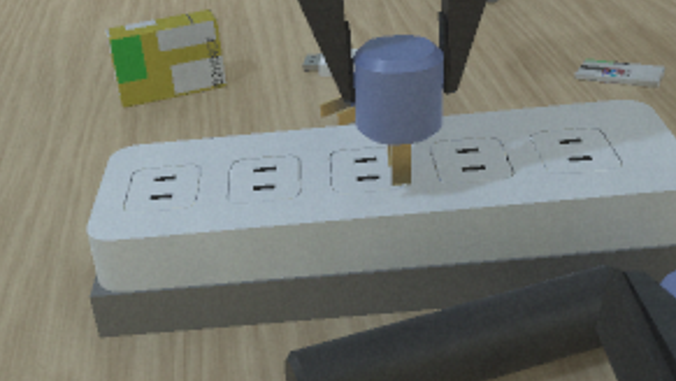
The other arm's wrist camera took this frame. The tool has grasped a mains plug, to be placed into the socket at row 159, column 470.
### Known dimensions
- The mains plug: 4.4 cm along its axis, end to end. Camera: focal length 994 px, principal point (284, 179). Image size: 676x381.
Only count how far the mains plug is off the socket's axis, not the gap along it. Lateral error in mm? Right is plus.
-23.4 mm
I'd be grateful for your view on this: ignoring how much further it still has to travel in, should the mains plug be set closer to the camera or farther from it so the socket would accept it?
farther
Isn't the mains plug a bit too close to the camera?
Yes
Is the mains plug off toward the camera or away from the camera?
toward the camera
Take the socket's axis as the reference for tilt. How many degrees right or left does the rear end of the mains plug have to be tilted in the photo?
2.3° left.
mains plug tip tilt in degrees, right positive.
-2.3
